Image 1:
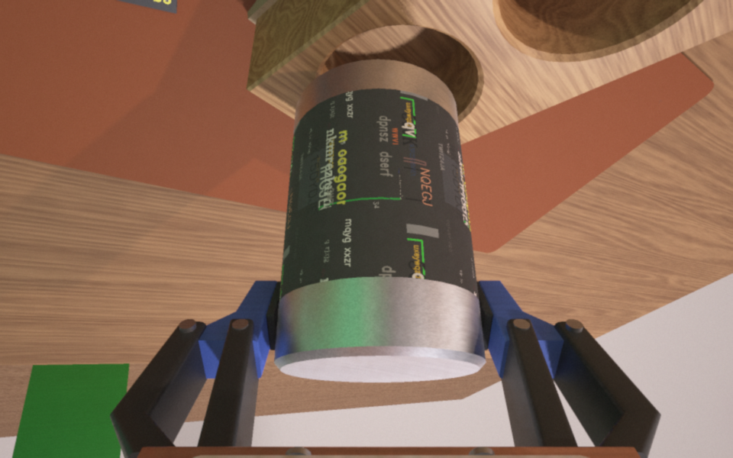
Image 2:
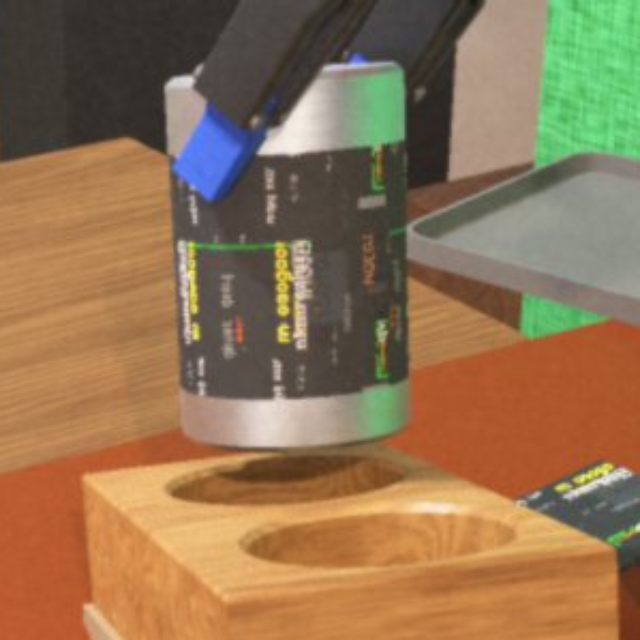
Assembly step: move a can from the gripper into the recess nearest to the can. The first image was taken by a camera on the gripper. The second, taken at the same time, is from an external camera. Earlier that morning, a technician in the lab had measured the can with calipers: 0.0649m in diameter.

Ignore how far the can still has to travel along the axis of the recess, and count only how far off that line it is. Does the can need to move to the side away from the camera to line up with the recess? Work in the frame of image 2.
No
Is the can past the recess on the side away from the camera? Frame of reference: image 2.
Yes
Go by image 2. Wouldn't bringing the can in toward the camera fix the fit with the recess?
Yes
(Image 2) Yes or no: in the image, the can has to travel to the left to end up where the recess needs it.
Yes
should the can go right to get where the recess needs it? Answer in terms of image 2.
no
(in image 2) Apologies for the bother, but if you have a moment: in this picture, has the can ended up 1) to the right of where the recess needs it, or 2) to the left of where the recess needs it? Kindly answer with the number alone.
1
